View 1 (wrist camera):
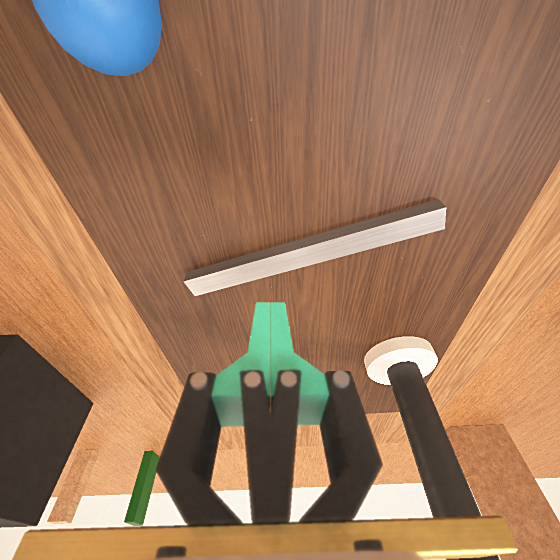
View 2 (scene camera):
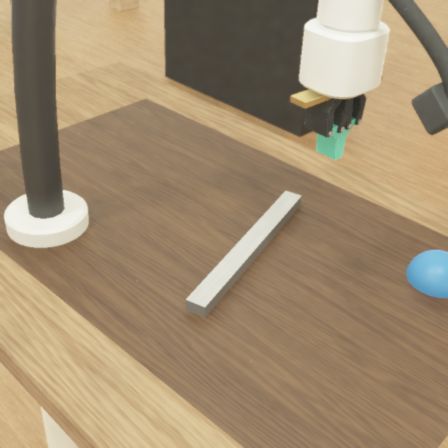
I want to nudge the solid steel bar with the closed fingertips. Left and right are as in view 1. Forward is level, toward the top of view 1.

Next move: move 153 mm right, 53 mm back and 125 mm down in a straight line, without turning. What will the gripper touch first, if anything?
Nothing
